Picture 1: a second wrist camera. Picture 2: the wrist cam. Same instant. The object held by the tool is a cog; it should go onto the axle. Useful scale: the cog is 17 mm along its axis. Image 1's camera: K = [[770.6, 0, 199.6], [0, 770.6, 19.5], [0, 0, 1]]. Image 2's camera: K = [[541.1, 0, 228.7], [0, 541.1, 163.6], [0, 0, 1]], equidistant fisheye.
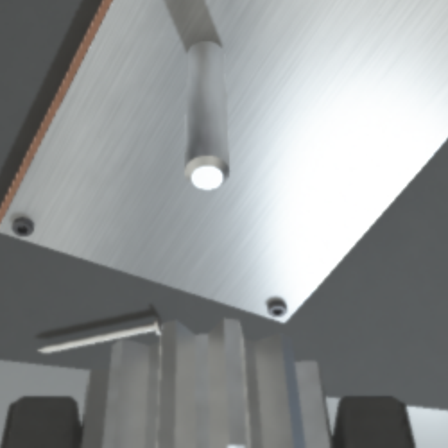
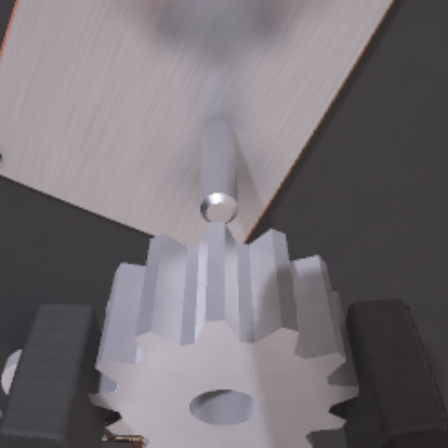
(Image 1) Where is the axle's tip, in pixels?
(207, 177)
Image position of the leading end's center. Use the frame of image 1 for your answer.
(205, 395)
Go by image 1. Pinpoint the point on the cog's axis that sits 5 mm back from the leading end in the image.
(206, 429)
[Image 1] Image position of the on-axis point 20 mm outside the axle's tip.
(208, 268)
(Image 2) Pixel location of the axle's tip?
(219, 213)
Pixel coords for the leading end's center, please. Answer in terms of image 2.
(223, 312)
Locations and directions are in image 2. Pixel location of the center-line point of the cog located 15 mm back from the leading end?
(223, 395)
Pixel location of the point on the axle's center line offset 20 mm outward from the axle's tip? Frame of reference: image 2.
(219, 276)
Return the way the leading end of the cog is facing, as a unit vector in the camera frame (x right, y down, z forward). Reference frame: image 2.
[-0.01, -0.52, 0.85]
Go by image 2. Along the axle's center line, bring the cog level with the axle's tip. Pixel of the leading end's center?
(221, 183)
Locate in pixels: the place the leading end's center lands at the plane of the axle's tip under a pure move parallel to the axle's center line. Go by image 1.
(204, 207)
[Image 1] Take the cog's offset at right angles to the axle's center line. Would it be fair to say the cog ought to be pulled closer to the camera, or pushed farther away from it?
pulled
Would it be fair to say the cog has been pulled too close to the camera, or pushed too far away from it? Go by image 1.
pushed
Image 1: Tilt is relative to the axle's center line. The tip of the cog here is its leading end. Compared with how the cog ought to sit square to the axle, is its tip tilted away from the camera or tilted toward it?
Away from the camera
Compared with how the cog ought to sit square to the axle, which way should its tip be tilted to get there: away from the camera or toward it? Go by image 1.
Toward it
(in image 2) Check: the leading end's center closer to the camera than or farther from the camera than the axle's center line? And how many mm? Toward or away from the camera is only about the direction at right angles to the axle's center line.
closer, 7 mm
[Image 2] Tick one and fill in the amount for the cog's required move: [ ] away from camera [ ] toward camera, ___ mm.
Away from camera, 7 mm
